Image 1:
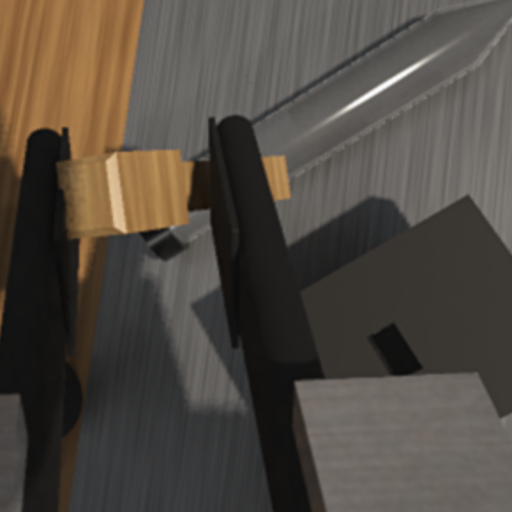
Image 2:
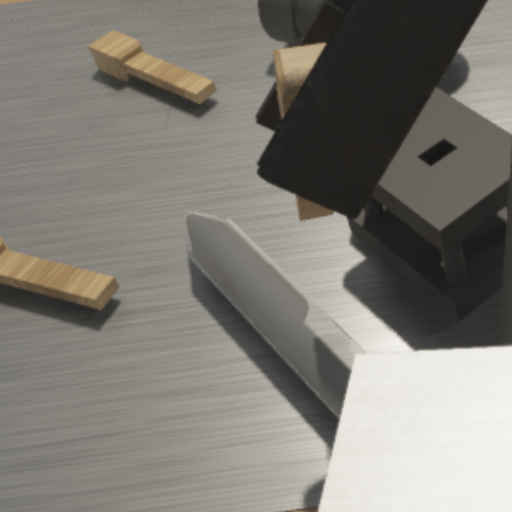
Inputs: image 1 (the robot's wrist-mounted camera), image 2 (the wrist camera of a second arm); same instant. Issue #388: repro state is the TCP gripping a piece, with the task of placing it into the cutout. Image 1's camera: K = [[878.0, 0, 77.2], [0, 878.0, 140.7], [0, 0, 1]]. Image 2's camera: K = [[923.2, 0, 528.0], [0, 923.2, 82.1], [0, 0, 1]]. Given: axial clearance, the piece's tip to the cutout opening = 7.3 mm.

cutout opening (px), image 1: [394, 352]
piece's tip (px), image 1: [277, 178]
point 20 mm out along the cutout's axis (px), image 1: [385, 358]
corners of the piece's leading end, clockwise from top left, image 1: [264, 158], [285, 155], [290, 198], [269, 200]
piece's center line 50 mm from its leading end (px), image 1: [94, 196]
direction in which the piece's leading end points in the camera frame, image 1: [0.65, -0.02, 0.76]
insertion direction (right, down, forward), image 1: [0.39, 0.17, 0.90]
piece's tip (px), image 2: [315, 209]
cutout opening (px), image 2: [437, 152]
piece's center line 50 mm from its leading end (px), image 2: [308, 71]
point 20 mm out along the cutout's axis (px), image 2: [424, 87]
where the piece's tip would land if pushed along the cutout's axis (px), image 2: [322, 232]
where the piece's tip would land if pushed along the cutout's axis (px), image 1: [284, 183]
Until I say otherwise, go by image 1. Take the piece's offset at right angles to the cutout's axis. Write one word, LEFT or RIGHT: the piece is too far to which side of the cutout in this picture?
LEFT
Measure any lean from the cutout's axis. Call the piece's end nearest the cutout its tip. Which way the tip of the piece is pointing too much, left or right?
It points too much to the right.
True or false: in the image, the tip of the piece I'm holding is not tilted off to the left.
True
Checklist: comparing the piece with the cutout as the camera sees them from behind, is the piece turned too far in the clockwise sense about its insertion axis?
Yes
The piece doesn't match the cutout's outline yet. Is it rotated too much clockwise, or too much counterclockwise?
It's rotated too much clockwise.
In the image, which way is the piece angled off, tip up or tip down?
Tip up
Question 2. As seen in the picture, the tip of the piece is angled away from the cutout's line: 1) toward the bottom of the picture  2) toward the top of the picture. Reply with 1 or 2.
2
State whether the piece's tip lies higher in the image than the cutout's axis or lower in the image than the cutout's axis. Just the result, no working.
higher
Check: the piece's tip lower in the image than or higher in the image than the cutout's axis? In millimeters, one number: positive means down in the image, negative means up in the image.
-29.3
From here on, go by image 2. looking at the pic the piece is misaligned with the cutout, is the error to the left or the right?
to the left
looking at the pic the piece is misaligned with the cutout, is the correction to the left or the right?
to the right
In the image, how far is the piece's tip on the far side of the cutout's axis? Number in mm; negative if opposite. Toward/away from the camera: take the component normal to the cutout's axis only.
-16.1
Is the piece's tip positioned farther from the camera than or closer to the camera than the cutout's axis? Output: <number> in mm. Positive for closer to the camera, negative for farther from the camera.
16.1
